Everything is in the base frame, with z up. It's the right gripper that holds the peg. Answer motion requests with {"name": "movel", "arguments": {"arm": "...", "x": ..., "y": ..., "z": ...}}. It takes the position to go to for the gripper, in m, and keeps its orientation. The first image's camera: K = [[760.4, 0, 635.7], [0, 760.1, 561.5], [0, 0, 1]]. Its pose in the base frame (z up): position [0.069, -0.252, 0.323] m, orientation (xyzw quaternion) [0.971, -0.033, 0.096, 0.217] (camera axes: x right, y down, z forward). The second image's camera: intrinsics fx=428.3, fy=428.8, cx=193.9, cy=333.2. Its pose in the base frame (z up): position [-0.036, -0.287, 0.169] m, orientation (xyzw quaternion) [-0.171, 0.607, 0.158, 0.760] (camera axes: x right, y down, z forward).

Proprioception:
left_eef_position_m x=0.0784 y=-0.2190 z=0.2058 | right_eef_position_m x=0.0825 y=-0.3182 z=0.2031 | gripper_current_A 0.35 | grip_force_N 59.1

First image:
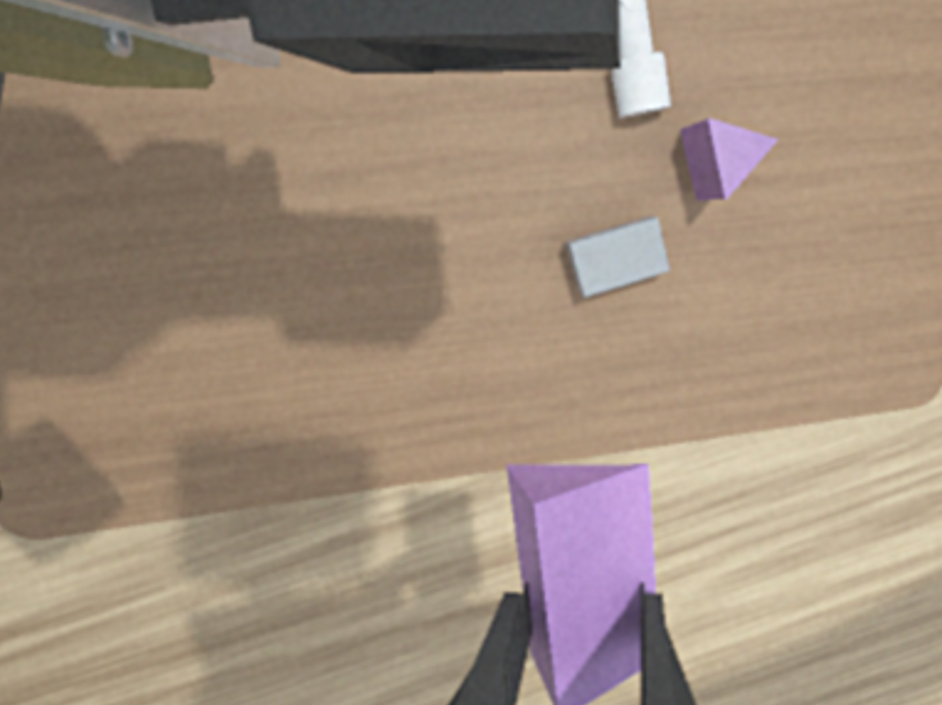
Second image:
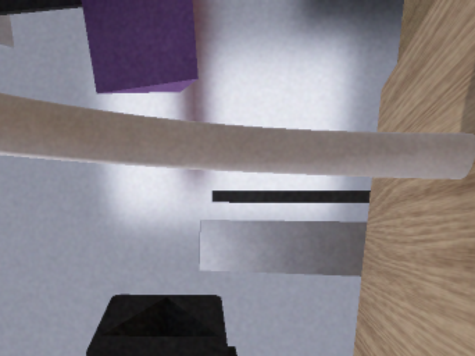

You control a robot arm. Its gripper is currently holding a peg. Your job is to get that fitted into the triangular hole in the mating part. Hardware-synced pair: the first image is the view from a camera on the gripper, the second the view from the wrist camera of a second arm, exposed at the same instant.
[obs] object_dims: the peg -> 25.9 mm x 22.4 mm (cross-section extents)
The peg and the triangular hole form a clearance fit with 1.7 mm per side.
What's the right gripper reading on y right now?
-0.3182 m
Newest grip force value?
59.1 N
